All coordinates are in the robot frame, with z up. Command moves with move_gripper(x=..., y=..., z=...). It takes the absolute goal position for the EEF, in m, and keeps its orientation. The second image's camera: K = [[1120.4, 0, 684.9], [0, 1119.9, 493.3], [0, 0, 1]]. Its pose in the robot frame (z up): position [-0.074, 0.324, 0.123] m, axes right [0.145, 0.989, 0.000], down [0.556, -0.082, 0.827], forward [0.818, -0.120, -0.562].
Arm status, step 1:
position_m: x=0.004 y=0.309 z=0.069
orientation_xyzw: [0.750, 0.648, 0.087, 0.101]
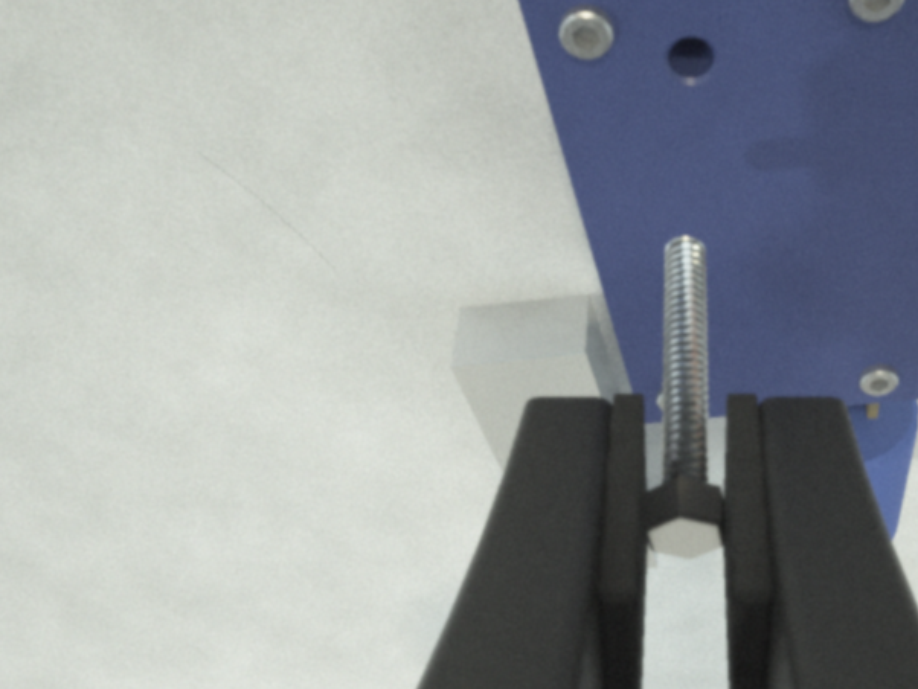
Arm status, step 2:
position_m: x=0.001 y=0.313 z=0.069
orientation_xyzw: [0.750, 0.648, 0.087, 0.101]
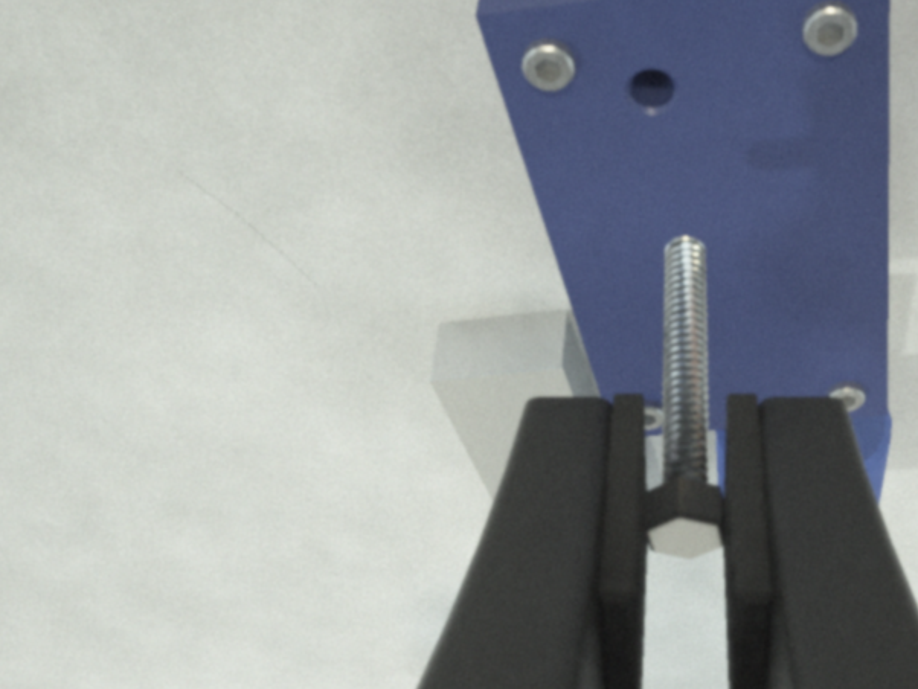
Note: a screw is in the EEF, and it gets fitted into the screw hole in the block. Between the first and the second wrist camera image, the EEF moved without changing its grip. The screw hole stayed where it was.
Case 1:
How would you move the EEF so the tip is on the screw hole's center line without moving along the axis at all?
move_gripper(x=-0.008, y=0.311, z=0.069)
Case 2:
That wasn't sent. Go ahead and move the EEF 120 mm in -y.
move_gripper(x=0.001, y=0.193, z=0.069)
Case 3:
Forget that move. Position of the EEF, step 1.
x=0.004 y=0.309 z=0.069
